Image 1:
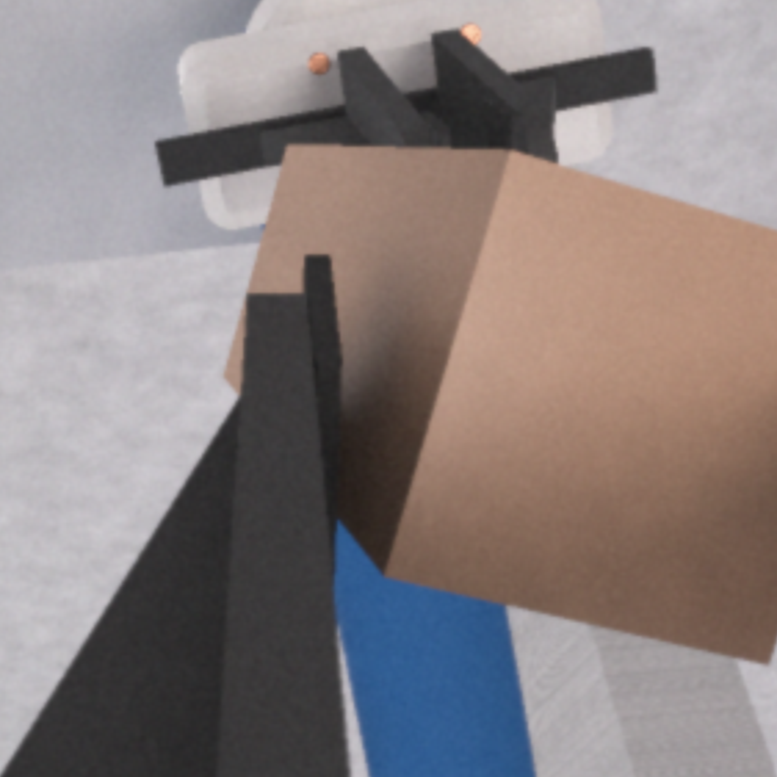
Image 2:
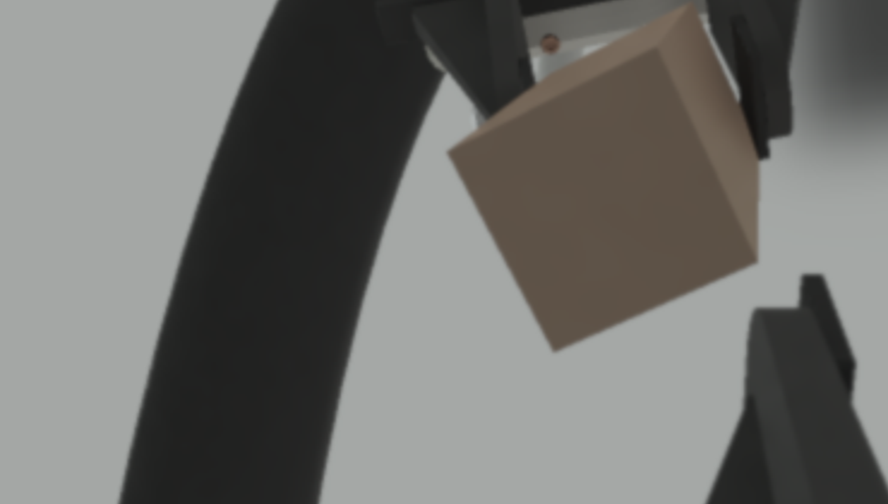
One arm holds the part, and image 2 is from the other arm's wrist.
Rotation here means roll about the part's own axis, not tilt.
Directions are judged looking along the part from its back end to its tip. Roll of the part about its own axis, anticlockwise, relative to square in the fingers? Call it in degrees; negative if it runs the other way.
-15.8

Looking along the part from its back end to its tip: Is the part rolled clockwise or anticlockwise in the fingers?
Clockwise

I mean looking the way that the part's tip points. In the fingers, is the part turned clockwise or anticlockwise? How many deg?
15.8° clockwise
